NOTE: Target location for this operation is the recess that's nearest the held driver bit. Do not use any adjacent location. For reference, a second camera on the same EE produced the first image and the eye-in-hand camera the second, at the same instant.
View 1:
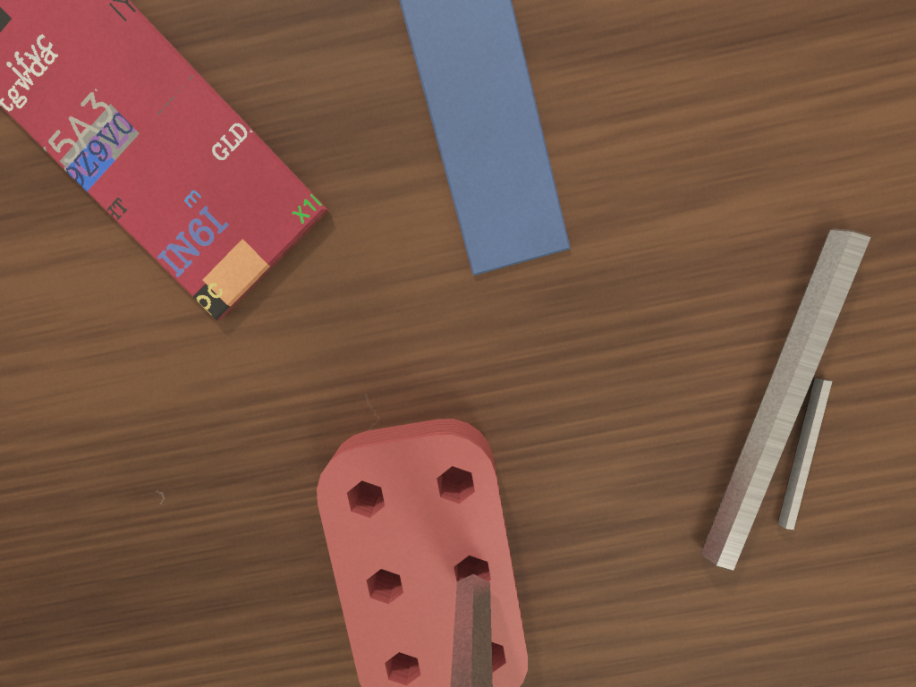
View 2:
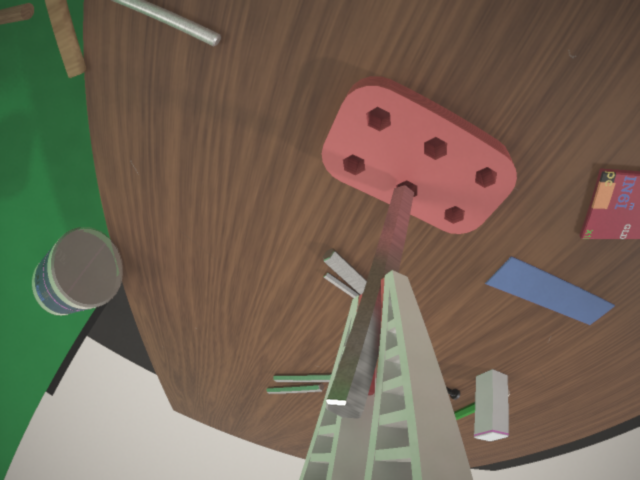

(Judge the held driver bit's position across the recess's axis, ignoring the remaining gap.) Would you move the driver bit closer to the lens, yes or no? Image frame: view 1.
Yes

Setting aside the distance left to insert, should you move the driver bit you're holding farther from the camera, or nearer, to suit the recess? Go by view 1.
Nearer

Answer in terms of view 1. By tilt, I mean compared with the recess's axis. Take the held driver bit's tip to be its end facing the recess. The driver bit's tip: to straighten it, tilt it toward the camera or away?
Away, by 6°.

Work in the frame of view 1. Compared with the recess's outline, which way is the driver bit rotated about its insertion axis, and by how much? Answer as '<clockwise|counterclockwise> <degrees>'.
clockwise 10

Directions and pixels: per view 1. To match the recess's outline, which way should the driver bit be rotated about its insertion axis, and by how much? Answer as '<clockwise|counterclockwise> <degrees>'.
counterclockwise 10

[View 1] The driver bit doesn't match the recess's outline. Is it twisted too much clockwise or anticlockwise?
clockwise

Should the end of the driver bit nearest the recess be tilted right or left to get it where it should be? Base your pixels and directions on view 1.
left

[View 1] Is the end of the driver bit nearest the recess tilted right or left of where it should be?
right
